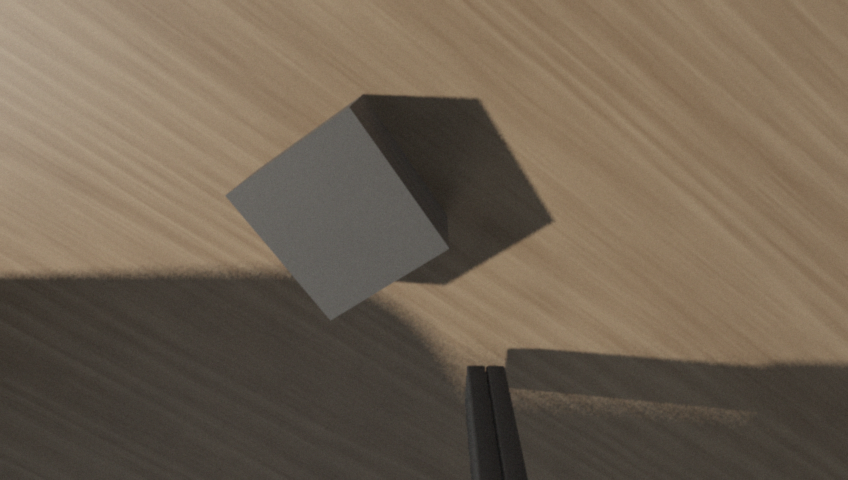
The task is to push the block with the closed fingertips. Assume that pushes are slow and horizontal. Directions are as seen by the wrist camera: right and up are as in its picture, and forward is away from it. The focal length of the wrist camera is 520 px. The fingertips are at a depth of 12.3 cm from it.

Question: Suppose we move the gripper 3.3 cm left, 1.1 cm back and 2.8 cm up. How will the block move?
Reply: It slides, and turns clockwise by about 25° (seen from above).

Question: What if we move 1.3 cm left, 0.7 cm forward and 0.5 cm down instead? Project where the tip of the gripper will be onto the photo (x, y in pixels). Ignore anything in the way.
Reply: [430, 396]
